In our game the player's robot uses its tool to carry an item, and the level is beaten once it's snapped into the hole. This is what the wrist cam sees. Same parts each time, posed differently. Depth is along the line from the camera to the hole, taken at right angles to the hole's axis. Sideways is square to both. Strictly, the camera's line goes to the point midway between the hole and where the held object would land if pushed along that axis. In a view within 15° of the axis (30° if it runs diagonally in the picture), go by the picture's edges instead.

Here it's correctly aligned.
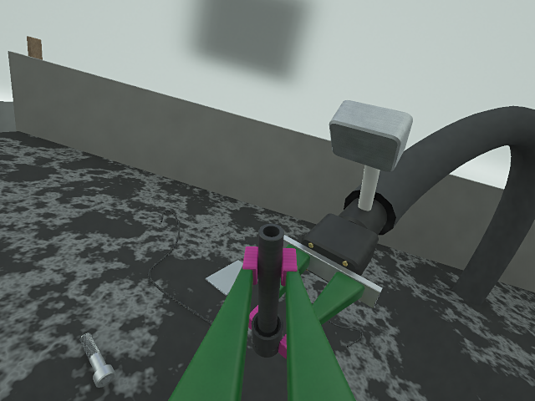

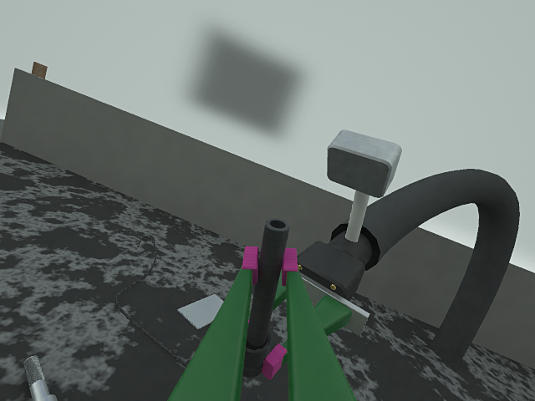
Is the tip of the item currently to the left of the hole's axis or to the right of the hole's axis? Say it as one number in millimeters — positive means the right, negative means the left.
1.7
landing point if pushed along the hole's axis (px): (256, 337)

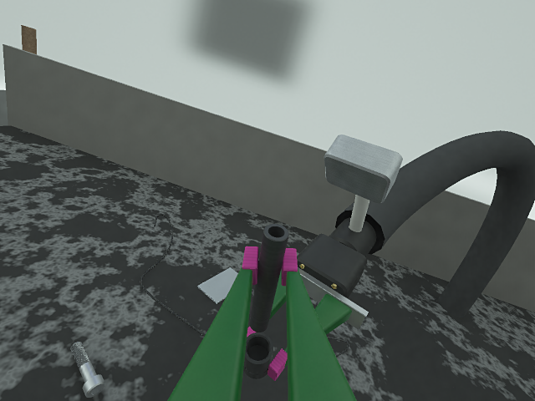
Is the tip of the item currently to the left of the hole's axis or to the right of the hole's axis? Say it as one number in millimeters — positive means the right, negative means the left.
-1.1
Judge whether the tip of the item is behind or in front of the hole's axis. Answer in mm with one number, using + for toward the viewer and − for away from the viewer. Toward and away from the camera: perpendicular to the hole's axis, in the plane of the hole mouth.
-5.2
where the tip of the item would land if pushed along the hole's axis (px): (257, 339)

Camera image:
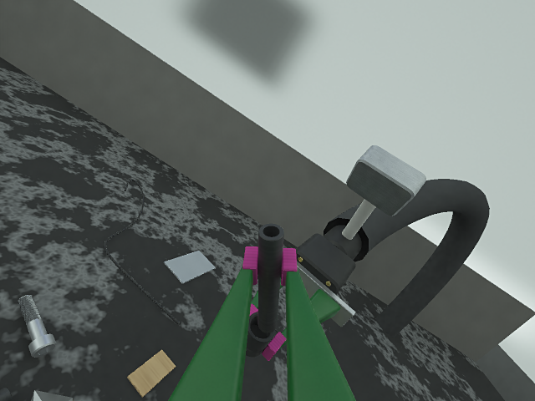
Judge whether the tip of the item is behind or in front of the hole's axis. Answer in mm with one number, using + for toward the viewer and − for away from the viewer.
4.1
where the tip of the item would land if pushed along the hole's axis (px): (261, 332)

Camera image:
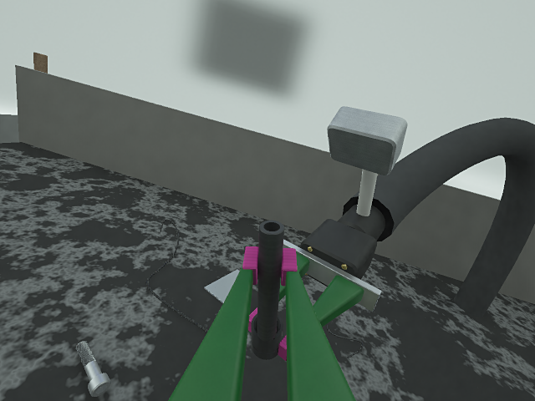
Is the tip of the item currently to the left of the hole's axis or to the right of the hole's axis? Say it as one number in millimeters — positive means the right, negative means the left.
-0.1
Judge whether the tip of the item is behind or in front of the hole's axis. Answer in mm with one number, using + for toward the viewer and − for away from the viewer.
5.9
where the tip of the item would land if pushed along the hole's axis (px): (266, 333)

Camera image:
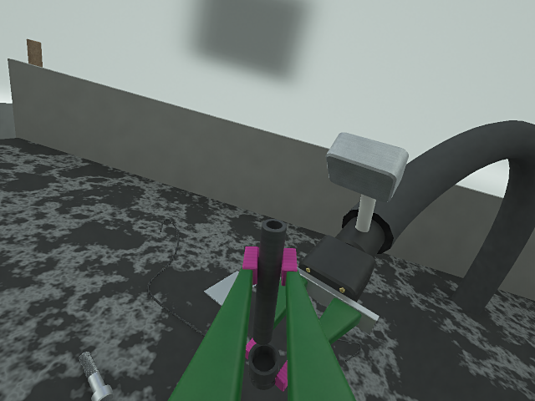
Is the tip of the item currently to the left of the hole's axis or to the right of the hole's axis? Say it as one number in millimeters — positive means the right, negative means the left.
-1.6
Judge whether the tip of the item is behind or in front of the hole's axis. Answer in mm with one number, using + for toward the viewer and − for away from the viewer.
-3.1
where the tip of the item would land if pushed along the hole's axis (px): (261, 352)

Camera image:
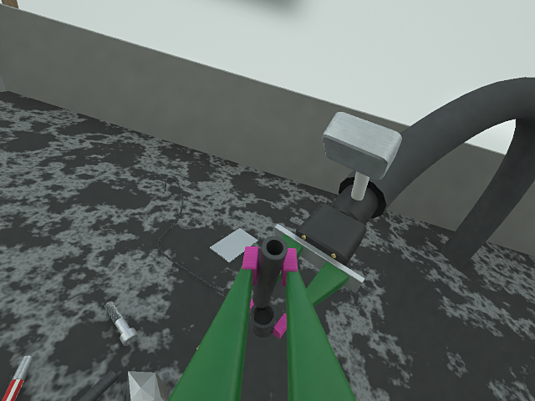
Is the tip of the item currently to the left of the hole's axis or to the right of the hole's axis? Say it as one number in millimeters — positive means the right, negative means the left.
-1.6
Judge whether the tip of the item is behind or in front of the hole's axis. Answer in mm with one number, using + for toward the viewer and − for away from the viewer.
-0.7
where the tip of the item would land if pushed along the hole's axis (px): (261, 312)

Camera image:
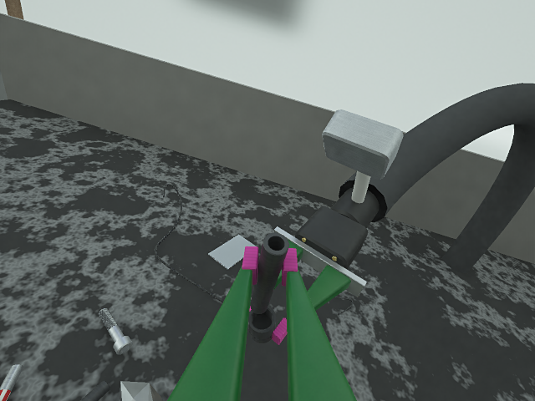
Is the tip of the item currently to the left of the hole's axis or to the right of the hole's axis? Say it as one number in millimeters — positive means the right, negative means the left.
-2.3
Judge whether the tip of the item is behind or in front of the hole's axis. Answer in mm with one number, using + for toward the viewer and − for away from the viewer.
-0.6
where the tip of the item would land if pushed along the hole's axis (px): (259, 317)
